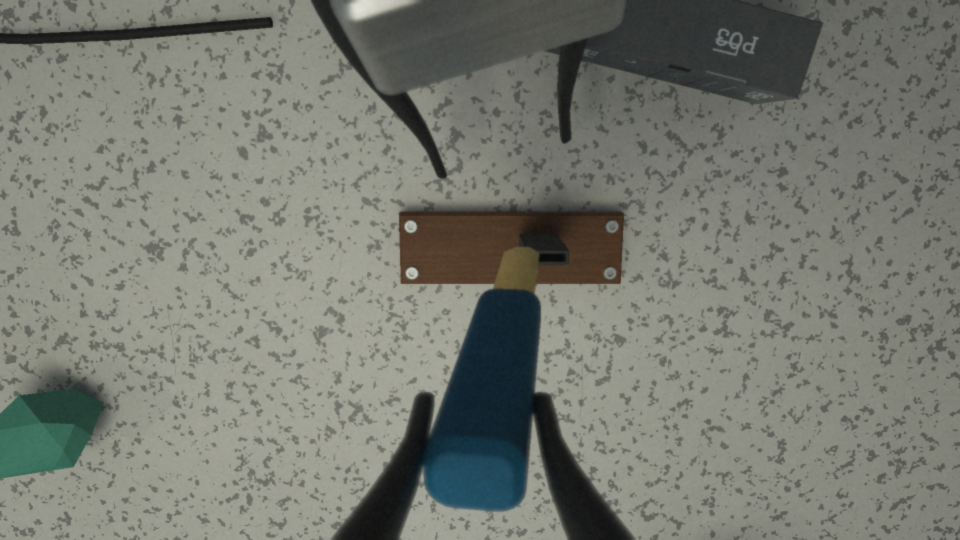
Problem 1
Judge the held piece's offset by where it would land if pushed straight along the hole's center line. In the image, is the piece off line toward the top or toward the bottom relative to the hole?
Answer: Toward the top

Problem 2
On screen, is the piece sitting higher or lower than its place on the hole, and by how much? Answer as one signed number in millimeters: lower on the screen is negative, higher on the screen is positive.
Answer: +4.0 mm

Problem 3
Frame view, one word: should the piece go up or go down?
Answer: down

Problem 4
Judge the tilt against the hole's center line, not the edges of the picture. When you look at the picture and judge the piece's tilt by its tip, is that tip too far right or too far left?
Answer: The tip is too far right.

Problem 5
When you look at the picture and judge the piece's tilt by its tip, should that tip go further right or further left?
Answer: The tip should go further left.

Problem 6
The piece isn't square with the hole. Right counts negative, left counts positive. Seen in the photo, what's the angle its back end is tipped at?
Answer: 7°

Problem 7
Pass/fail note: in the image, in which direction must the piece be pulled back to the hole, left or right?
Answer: Right

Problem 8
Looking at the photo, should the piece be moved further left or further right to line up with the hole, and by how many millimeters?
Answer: Further right, 9.2 mm

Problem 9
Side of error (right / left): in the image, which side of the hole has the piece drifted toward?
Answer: Left

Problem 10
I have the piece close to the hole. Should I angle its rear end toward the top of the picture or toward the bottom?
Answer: Top
